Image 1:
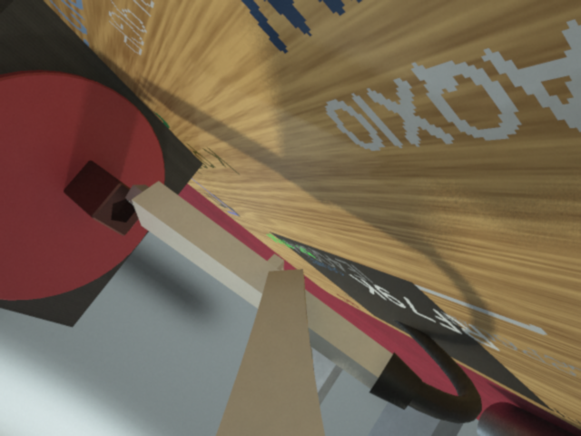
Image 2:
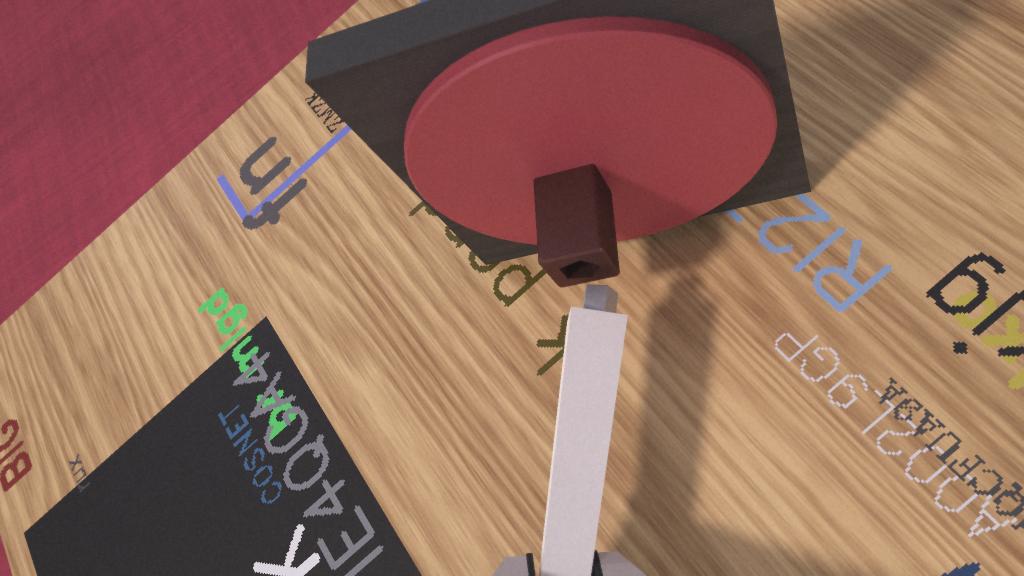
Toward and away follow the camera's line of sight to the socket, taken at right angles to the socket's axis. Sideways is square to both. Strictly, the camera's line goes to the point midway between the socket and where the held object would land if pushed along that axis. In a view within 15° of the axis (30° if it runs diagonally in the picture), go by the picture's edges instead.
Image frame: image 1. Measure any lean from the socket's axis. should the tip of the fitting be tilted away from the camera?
yes

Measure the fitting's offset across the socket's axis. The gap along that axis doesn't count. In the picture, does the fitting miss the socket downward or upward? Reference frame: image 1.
It misses upward in the picture.

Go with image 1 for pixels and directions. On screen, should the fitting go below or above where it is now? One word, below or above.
below

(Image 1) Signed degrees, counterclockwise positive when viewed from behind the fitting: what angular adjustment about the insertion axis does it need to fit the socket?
+24

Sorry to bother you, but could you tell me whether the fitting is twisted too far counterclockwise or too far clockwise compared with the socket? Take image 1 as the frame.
Clockwise
